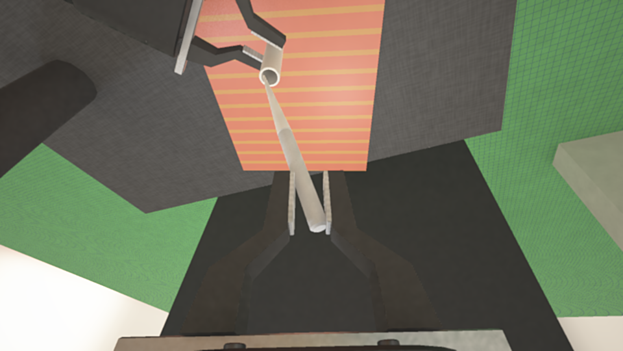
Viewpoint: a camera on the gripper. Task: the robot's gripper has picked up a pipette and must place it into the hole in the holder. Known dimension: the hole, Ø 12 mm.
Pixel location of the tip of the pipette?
[263, 76]
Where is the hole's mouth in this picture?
[269, 77]
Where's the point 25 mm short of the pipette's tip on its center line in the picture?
[272, 100]
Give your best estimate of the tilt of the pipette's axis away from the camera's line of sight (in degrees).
33.4
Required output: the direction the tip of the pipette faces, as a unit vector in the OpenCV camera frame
[-0.31, -0.77, 0.55]
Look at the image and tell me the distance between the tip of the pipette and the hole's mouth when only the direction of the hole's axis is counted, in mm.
22.1
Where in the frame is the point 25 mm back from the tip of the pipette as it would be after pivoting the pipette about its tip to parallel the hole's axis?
[259, 98]
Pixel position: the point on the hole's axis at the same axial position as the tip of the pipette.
[266, 94]
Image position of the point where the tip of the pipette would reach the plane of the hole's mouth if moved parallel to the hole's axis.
[267, 60]
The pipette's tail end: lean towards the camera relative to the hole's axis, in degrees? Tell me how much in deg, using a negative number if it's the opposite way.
-0.1
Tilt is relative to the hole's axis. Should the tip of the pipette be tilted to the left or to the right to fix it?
The tip should be tilted to the right.
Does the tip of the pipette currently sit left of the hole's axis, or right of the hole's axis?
left
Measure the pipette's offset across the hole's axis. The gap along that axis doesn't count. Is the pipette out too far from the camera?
No
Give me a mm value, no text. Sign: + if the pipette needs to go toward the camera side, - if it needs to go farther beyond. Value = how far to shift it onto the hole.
-11.8
